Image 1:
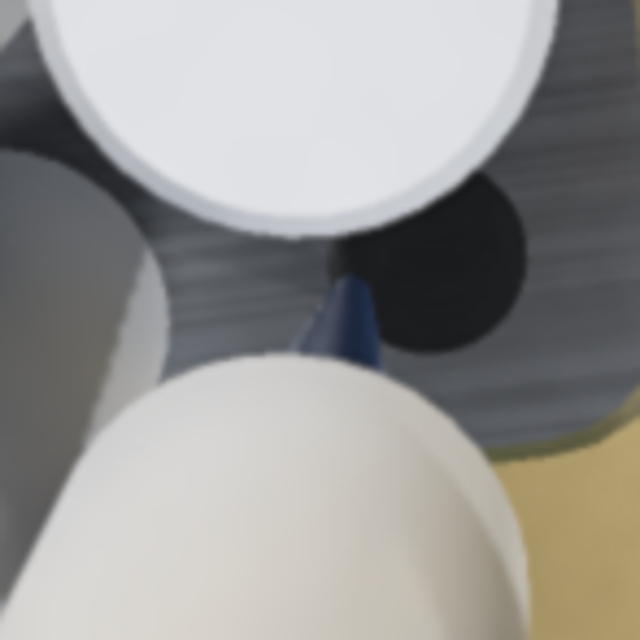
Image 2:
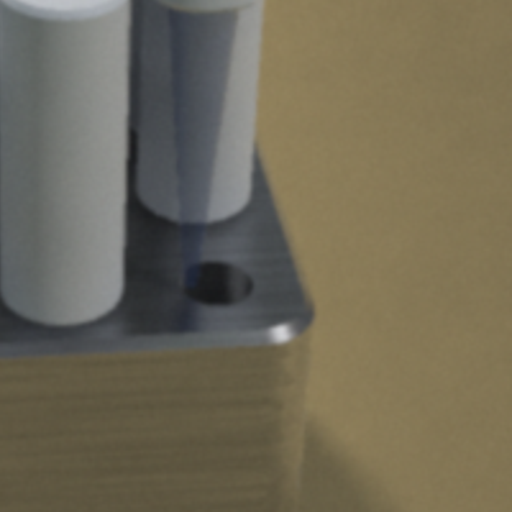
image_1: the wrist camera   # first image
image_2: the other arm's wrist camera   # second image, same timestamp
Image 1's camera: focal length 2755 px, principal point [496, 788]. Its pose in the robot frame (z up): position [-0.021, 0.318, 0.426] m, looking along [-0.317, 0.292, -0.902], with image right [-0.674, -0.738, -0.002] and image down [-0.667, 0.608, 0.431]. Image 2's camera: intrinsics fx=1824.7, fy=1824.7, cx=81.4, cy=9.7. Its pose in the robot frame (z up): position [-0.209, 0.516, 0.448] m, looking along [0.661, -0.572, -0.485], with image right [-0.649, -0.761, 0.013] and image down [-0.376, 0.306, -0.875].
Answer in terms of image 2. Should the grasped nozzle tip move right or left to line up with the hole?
Right

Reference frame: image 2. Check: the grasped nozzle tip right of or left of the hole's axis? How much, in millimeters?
Left, 4.2 mm

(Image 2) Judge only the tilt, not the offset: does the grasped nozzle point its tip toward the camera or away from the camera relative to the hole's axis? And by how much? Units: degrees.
Toward, 3°

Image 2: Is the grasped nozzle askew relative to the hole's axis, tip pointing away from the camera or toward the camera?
Toward

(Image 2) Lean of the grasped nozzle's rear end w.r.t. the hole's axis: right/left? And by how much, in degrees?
0°

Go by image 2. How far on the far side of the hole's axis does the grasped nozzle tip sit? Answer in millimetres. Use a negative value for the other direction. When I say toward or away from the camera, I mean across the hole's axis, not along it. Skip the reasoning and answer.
-2.2

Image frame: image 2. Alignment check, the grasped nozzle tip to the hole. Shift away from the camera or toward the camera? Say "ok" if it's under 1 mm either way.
Away
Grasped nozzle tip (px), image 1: [351, 295]
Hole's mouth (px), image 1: [426, 256]
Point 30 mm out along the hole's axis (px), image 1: [411, 418]
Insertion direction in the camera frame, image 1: [0.00, -0.43, 0.90]
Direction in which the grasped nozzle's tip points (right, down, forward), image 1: [0.00, -0.39, 0.92]
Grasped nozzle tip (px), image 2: [189, 283]
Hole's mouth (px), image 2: [216, 283]
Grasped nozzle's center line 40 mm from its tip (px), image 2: [201, 58]
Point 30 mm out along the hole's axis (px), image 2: [226, 123]
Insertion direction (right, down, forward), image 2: [-0.01, 0.87, 0.48]
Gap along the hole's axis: 1.3 mm
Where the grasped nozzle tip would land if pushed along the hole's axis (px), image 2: [189, 290]
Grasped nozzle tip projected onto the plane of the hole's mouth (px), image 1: [352, 289]

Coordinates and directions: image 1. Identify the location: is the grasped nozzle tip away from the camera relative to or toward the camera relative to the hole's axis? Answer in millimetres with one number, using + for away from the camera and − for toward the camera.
+2.6
